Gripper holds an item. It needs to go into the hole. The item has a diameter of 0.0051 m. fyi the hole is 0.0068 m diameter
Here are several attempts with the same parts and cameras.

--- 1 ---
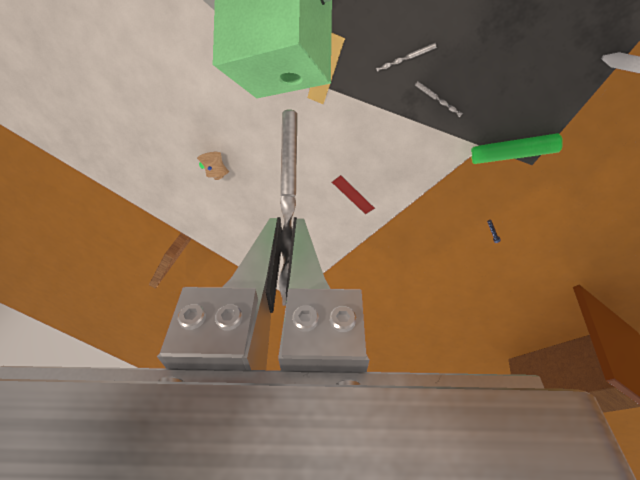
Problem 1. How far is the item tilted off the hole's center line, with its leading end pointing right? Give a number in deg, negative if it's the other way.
0
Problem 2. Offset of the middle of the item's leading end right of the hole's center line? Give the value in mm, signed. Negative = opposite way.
0
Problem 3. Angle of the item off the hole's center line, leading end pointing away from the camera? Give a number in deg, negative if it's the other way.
0
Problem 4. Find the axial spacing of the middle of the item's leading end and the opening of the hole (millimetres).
11

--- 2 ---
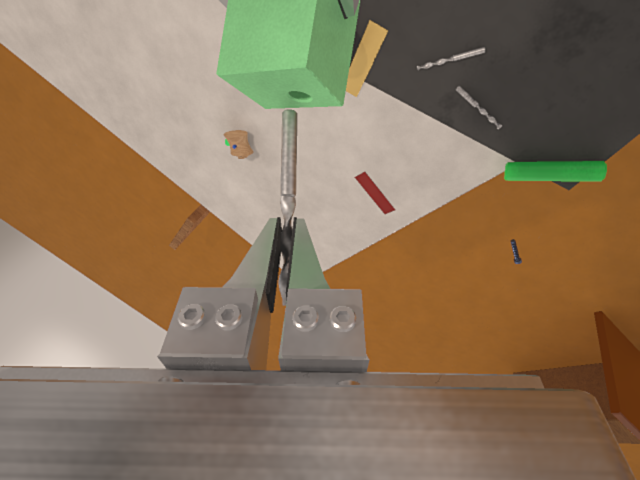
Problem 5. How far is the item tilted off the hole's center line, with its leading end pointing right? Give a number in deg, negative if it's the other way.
-8
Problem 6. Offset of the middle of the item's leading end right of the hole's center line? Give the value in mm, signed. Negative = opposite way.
-2
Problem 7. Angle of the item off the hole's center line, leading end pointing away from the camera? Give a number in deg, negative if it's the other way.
4
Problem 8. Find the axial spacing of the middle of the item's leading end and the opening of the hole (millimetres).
2

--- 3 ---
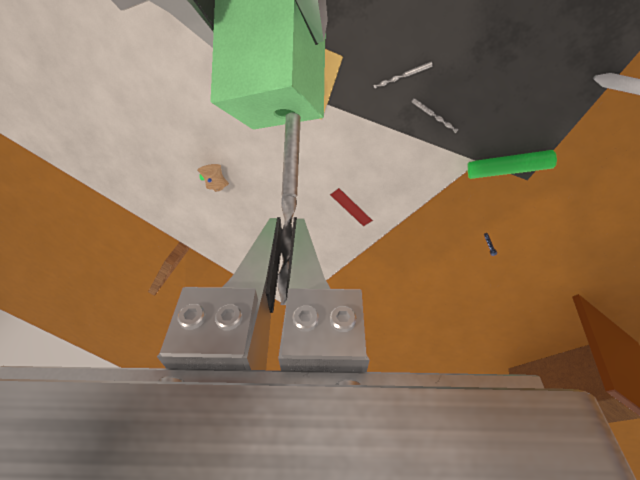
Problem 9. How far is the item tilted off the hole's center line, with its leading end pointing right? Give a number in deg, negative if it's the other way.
1
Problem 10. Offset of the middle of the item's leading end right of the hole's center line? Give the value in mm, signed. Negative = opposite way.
3
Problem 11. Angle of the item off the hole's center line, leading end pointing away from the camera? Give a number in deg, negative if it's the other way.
3
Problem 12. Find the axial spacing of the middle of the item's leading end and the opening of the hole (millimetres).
2

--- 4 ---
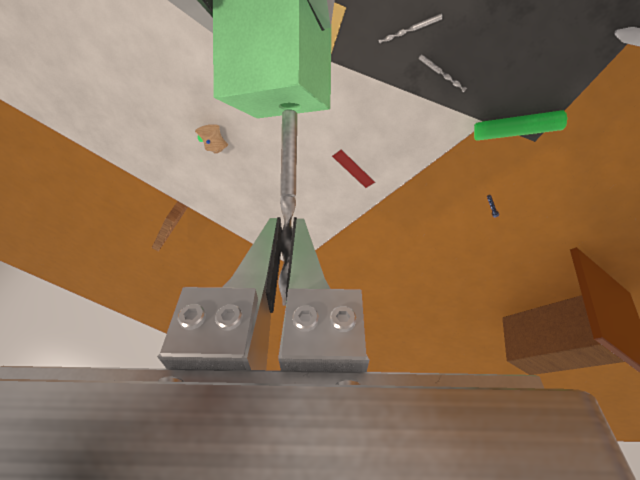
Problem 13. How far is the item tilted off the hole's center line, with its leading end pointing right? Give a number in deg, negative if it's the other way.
1
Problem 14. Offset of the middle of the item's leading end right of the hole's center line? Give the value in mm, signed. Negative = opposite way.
0
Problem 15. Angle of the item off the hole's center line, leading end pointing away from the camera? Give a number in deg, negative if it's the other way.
7
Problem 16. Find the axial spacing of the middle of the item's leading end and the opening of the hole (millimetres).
2

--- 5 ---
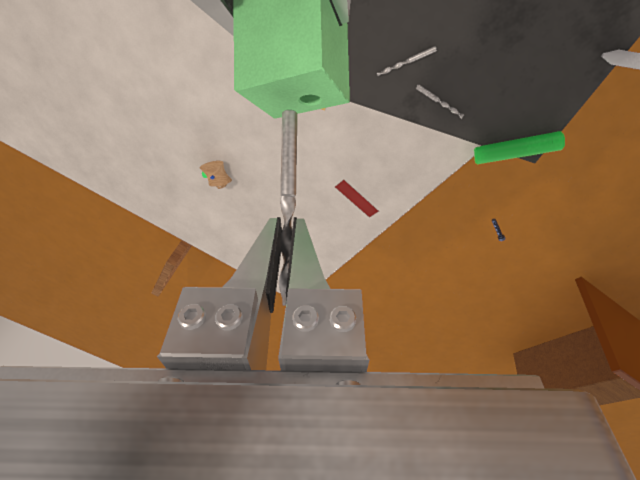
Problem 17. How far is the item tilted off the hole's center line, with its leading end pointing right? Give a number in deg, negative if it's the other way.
2
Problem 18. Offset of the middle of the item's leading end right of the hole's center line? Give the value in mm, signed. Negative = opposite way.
-7
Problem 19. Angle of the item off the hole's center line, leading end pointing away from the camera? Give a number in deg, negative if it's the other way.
0
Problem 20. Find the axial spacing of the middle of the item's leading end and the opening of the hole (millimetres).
4

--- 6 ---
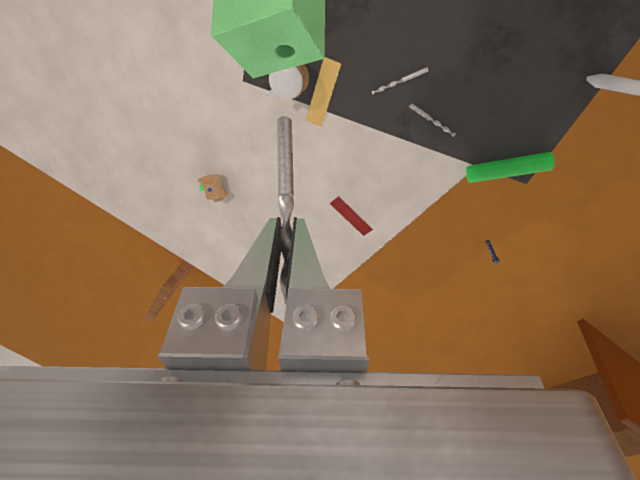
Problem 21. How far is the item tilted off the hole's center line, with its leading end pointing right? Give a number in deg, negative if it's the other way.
-3
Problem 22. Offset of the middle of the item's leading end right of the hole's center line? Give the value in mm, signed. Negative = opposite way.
0
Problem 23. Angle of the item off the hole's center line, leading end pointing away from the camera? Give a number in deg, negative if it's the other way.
3
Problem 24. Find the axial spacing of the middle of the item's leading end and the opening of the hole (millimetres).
23

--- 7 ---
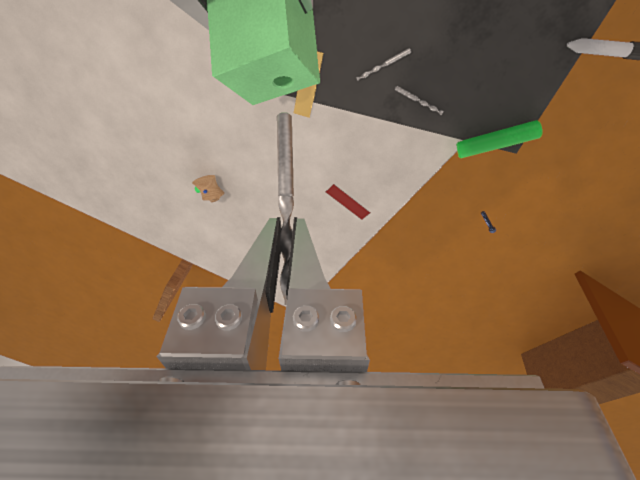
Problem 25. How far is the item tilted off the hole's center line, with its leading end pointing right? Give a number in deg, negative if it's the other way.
4
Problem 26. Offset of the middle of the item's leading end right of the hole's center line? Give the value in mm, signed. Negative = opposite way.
-1
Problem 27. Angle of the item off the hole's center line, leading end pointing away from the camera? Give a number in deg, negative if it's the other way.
1
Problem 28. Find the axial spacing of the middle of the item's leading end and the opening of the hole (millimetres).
16

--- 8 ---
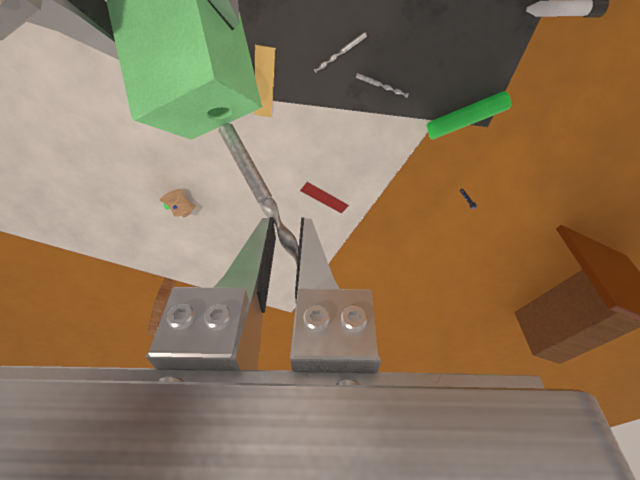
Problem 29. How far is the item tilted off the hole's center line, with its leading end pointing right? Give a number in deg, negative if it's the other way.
-15
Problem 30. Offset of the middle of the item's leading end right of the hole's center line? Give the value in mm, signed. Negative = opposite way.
1
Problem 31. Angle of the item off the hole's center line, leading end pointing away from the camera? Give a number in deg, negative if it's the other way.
3
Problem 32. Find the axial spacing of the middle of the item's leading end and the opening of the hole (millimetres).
2
